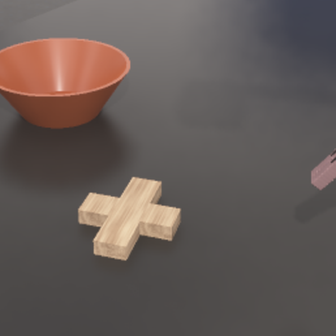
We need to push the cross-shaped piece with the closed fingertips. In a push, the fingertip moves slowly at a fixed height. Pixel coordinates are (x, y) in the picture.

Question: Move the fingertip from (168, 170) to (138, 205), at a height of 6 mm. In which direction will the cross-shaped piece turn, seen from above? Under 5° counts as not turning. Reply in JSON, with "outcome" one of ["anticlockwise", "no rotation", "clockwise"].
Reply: {"outcome": "no rotation"}
